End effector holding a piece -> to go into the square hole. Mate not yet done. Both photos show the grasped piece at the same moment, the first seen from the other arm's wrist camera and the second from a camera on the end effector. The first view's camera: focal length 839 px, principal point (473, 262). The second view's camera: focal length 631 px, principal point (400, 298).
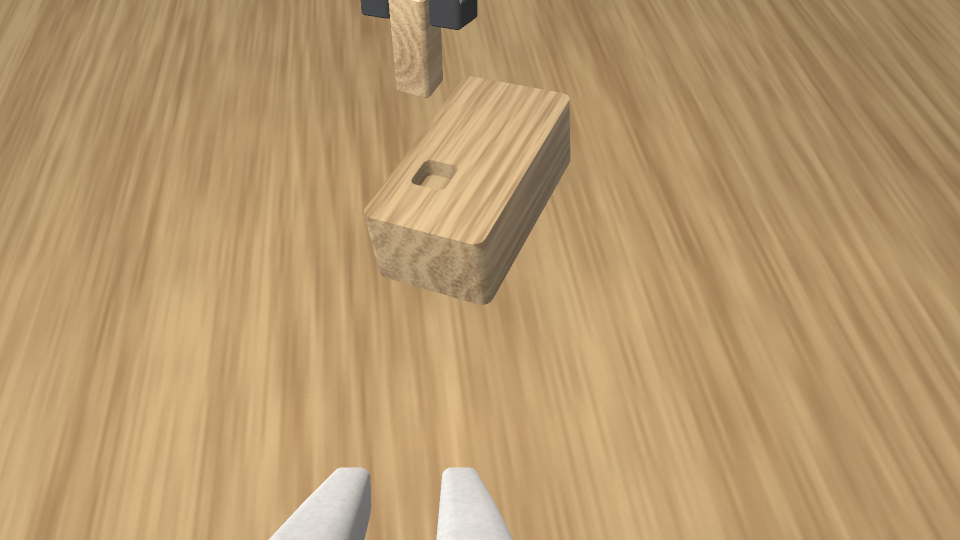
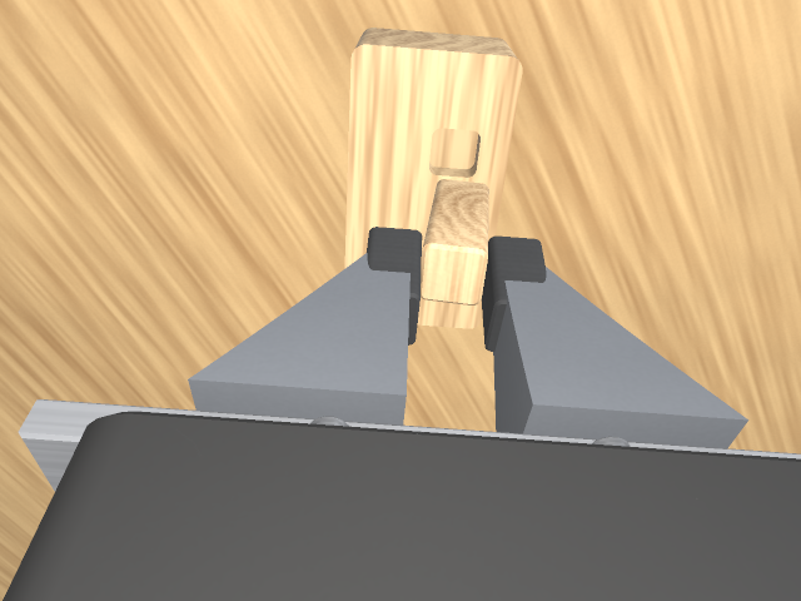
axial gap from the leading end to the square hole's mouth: 36 mm
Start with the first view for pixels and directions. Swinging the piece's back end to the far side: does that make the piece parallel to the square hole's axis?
yes
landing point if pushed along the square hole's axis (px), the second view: (453, 153)
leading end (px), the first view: (420, 85)
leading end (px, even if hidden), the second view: (460, 204)
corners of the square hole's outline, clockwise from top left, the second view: (432, 127), (481, 131), (475, 178), (428, 174)
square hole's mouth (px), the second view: (454, 153)
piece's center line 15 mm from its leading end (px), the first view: (417, 43)
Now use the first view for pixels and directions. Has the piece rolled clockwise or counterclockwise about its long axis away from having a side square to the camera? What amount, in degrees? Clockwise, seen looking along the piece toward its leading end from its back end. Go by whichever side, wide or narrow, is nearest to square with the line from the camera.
29° clockwise
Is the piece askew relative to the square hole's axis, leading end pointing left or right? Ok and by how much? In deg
5° left
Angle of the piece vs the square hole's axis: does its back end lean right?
yes
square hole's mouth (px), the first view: (434, 174)
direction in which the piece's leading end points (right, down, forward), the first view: [0.01, 0.66, 0.76]
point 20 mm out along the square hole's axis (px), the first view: (426, 127)
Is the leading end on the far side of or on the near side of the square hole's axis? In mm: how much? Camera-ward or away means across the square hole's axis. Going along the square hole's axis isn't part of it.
0 mm
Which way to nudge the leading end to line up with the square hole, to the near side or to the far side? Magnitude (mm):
0 mm
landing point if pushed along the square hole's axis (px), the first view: (435, 175)
